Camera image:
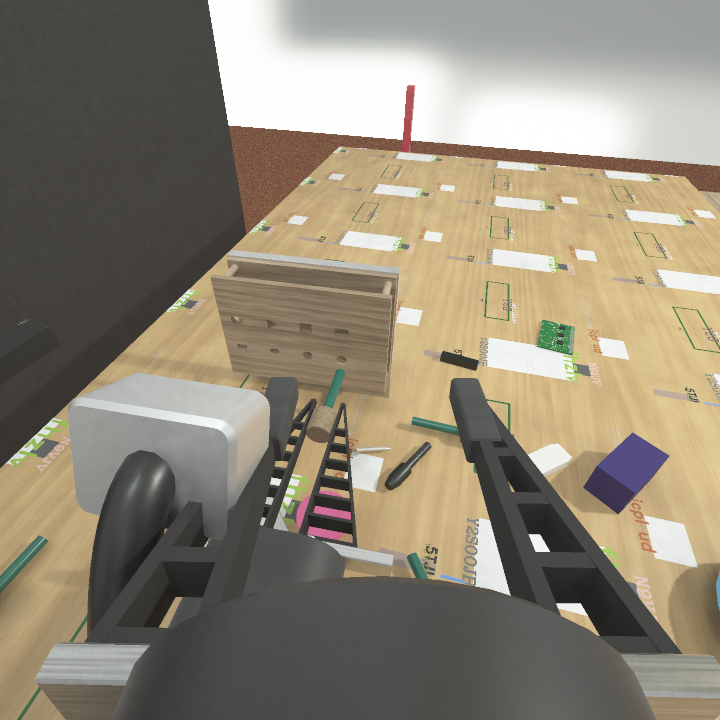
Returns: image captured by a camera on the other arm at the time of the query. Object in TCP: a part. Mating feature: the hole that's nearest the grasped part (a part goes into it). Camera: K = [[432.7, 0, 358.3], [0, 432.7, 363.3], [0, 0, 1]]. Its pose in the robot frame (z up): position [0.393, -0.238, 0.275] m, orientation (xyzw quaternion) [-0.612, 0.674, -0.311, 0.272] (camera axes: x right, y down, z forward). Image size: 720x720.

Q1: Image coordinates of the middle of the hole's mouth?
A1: [341, 360]
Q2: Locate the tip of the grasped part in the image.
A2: [340, 372]
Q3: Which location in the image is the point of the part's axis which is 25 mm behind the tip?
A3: [331, 397]
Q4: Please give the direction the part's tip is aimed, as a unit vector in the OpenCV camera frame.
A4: [0.21, -0.66, 0.72]
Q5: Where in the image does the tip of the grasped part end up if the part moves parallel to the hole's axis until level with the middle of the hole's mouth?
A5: [344, 359]
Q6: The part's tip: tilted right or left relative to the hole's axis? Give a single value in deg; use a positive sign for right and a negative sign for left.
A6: +1
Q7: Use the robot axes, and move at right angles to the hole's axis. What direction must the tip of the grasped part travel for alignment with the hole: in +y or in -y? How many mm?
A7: 2.3 mm +y
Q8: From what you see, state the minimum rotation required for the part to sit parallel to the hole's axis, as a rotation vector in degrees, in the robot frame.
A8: [0, 1, 1]
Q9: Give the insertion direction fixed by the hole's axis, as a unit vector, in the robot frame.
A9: [0.96, -0.29, 0.00]
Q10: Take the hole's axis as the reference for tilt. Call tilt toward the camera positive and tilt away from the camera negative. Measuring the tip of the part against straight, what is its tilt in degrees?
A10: +2°
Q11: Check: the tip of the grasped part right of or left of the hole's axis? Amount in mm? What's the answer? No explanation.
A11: 2.1 mm right
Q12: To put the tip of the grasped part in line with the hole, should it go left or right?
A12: left
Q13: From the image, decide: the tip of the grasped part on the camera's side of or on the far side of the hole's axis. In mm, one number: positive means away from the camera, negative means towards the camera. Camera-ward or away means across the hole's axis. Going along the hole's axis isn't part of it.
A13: -1.6
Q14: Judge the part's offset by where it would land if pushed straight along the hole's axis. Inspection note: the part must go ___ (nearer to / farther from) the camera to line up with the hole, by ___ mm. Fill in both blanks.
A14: Farther from, 1.6 mm
